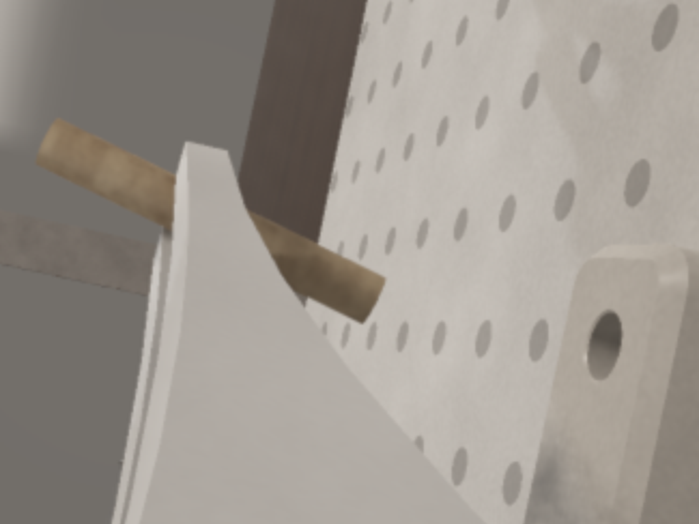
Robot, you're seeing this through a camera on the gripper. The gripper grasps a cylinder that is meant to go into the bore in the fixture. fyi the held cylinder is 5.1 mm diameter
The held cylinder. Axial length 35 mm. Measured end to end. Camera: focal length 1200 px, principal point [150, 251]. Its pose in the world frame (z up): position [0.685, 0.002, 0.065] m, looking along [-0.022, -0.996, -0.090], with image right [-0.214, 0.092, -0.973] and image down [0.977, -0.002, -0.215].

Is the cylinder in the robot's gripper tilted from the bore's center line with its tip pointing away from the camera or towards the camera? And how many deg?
Towards, 8.7°
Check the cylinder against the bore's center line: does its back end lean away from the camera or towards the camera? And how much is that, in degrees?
Away, 8.7°
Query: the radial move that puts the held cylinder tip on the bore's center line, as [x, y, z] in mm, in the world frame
[-0.5, 1.3, 0.0]
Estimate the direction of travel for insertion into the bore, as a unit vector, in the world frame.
[0.00, 0.00, -1.00]
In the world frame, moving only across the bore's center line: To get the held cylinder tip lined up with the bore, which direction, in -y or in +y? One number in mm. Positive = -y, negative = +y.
-1.3
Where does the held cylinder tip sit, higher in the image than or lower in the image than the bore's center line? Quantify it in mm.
Lower, 0.5 mm
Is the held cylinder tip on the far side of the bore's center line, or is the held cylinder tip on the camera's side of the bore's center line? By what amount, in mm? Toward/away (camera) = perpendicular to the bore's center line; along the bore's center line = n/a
Far side, 1.3 mm
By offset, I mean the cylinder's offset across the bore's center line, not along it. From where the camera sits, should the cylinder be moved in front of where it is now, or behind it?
in front
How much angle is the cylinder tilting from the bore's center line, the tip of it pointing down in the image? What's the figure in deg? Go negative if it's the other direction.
13.7
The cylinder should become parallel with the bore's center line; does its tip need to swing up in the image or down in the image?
Up
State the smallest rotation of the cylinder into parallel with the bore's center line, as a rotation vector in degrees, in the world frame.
[-8, 14, 0]
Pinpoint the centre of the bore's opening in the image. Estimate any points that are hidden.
[602, 346]
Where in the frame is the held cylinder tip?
[373, 300]
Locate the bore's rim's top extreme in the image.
[610, 311]
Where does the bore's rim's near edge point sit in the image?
[619, 349]
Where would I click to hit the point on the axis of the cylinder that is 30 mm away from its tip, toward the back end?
[93, 163]
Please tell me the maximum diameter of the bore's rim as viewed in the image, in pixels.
70 px
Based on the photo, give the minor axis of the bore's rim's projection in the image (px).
33 px
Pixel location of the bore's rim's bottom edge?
[594, 380]
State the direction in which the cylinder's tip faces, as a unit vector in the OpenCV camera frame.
[0.90, 0.44, -0.06]
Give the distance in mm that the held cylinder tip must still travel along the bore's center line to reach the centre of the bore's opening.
22.5 mm
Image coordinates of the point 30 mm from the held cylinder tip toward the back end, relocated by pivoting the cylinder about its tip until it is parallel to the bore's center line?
[66, 232]
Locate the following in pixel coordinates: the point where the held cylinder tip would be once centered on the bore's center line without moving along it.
[378, 296]
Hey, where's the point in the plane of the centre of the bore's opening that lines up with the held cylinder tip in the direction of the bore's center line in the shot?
[595, 349]
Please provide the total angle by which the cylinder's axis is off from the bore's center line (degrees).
16.2°
